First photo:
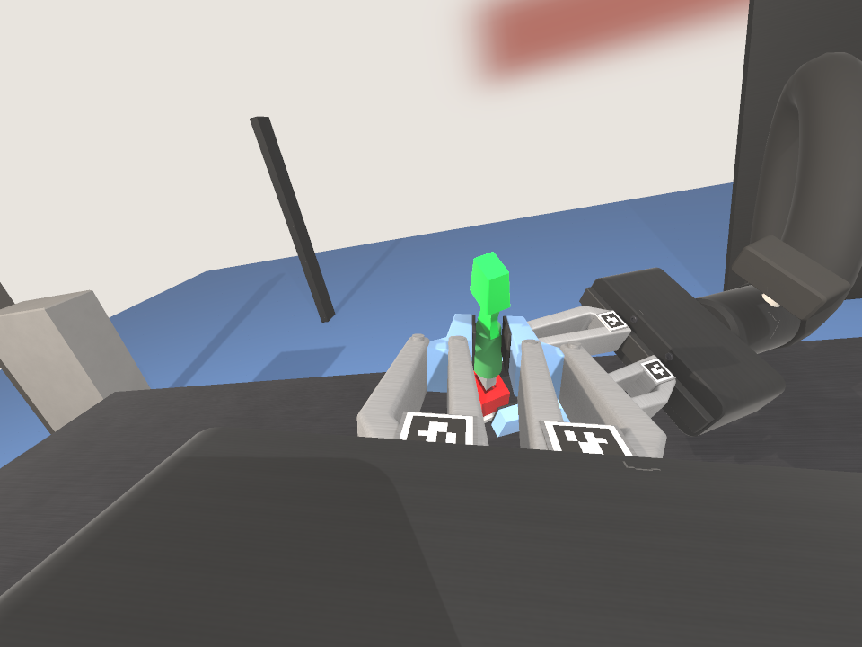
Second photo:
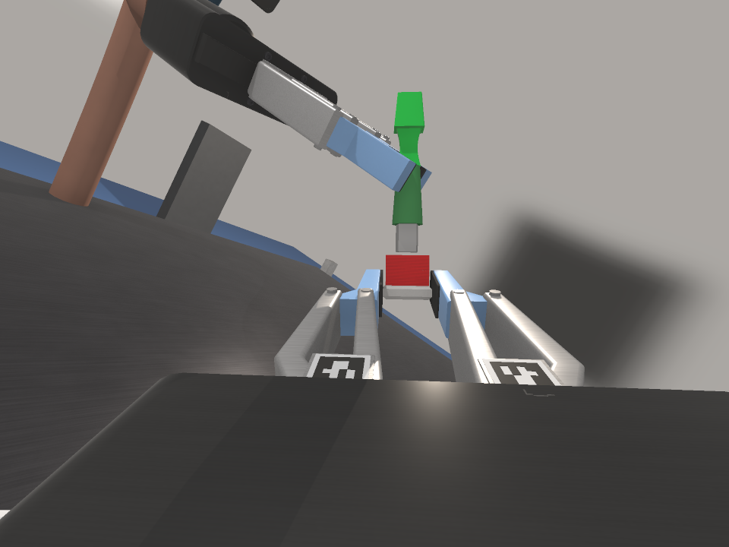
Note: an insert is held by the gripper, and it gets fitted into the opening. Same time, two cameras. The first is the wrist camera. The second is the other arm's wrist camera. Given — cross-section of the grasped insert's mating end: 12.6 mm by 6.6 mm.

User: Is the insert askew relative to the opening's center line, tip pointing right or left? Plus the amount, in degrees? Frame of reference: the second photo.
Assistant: 0°
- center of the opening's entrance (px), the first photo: (486, 381)
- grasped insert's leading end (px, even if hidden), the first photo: (486, 379)
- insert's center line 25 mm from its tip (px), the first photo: (487, 354)
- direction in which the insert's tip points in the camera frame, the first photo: [0.09, 0.61, 0.79]
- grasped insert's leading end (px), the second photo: (406, 252)
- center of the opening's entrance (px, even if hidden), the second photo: (406, 255)
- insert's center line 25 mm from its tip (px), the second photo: (407, 207)
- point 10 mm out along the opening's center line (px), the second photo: (407, 237)
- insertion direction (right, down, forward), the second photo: [-0.01, 1.00, 0.02]
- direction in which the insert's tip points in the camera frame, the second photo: [-0.01, 1.00, 0.02]
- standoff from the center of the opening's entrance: 2.0 mm
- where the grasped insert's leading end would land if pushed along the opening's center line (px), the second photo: (406, 255)
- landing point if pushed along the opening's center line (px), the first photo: (486, 381)
